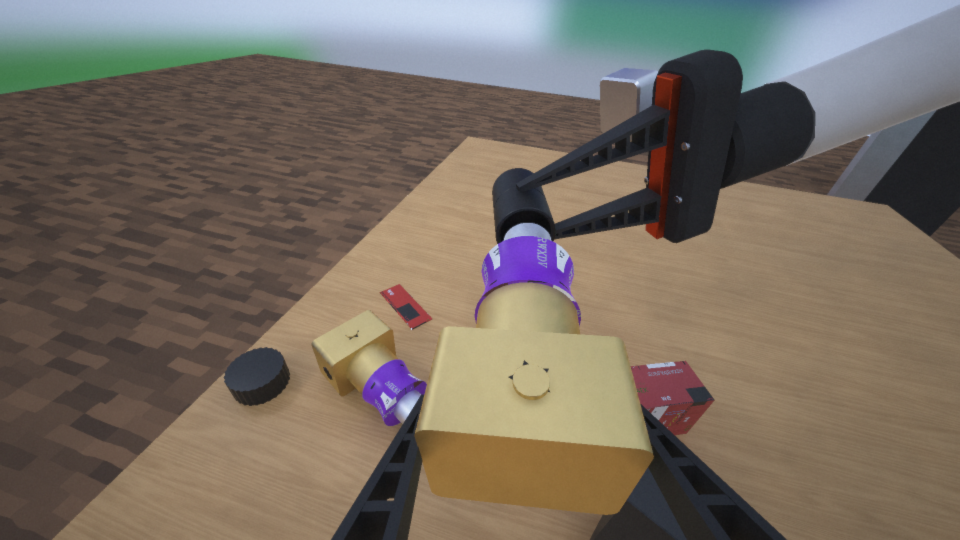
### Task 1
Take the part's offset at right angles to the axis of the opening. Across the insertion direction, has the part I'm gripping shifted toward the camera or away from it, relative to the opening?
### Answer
It has shifted toward the camera.
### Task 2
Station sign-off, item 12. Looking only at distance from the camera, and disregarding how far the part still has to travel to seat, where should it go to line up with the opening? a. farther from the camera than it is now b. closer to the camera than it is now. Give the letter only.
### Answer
a
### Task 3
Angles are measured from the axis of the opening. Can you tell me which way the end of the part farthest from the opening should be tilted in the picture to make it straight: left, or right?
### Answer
Right
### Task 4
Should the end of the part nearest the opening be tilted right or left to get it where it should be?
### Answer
left
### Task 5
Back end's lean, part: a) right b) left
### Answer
b
